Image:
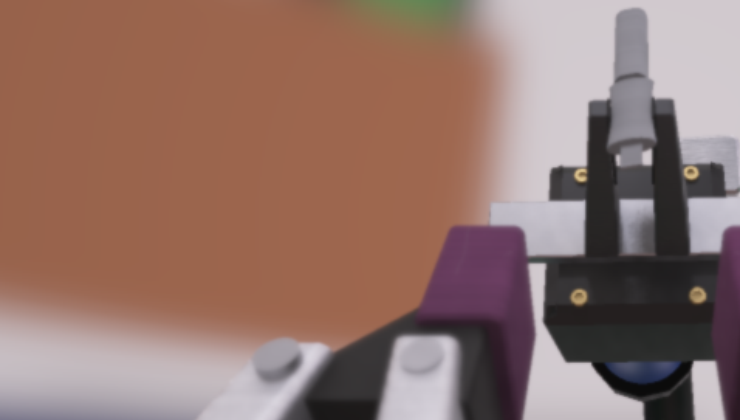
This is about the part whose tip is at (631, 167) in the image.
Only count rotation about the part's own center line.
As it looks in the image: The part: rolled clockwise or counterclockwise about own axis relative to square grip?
Counterclockwise

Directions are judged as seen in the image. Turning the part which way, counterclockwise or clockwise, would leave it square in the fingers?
Clockwise
